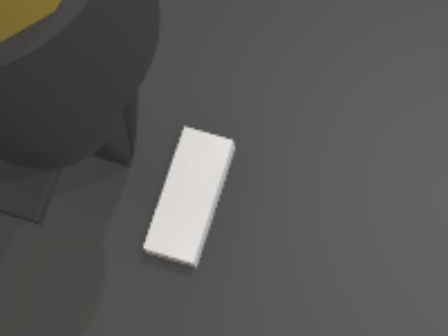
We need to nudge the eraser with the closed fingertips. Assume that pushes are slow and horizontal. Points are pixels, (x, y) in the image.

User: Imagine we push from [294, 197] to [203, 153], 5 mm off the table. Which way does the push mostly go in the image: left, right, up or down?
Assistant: left

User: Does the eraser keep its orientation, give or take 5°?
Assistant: No.
